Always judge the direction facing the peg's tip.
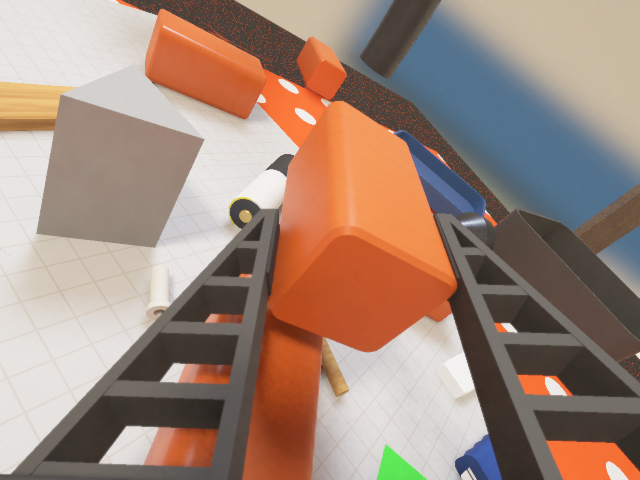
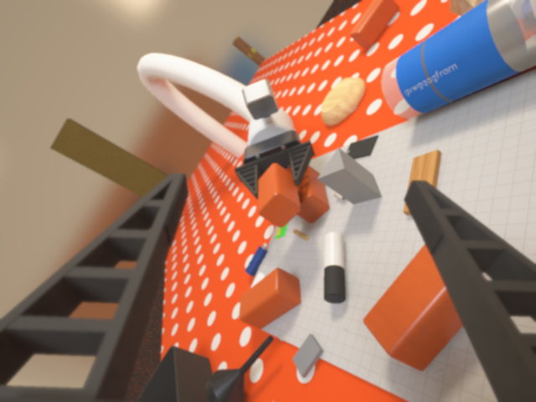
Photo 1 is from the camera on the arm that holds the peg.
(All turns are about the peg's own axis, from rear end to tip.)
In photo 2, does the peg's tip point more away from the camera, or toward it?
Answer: toward

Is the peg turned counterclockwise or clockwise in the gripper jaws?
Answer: counterclockwise
